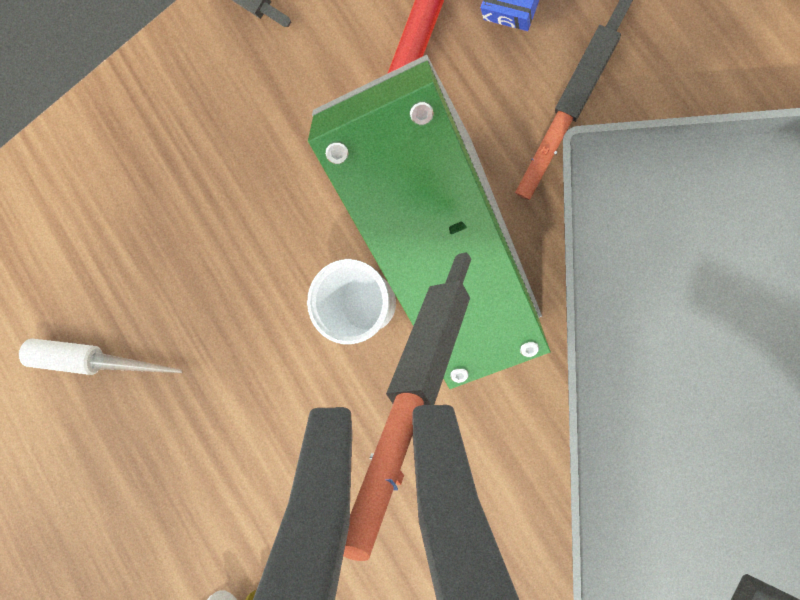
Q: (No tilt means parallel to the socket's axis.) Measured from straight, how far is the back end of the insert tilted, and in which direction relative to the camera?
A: 5°, away from the camera
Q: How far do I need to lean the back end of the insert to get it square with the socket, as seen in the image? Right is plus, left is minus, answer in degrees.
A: 21°
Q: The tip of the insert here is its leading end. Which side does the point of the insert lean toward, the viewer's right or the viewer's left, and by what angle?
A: The viewer's right, 21°
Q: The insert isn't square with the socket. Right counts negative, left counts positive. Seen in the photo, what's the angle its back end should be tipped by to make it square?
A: -21°
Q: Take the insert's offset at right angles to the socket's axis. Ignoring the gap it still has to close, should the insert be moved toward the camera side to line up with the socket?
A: Yes
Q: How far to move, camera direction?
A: 1 mm toward the camera.
